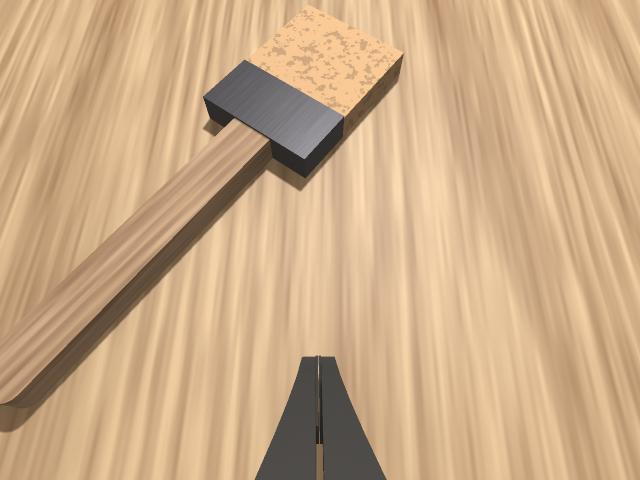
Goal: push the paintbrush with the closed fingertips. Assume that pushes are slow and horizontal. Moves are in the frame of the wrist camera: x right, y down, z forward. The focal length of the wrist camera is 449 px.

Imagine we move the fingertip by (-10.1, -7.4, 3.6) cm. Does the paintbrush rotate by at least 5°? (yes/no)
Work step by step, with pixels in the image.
The push goes from (318, 363) to (62, 150).
In the image, it goes mostly left.
The center of mass is at (248, 143).
The push's line passes below the center of mass.
Pushing left, below the center of mass, turns it clockwise.
Answer: yes
